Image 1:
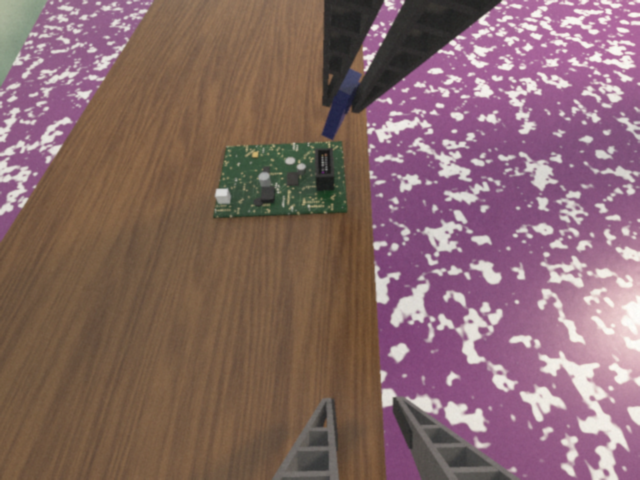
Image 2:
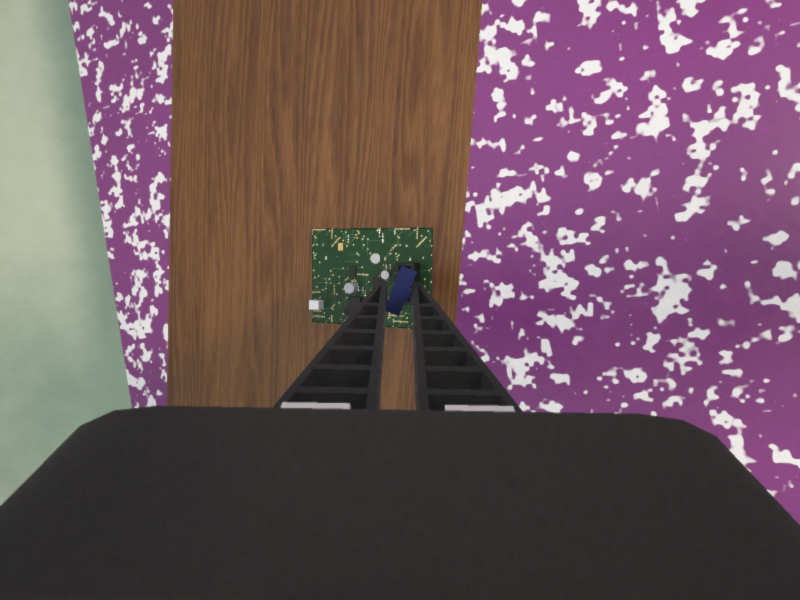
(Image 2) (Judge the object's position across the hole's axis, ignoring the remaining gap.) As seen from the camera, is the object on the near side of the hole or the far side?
near
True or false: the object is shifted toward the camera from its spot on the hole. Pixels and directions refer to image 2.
True
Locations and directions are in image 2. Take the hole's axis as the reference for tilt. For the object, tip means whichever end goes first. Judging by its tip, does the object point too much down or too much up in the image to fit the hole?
up
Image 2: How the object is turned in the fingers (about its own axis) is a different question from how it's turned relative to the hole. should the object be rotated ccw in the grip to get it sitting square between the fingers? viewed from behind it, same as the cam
yes
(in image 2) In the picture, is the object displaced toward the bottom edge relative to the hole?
Yes
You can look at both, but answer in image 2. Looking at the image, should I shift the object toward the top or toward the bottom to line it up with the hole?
Shift it toward the top of the image.
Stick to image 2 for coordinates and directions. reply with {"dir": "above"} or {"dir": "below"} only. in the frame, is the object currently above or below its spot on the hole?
{"dir": "below"}
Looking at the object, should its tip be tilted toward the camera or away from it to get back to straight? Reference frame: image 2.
toward
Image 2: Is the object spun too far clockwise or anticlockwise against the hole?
clockwise
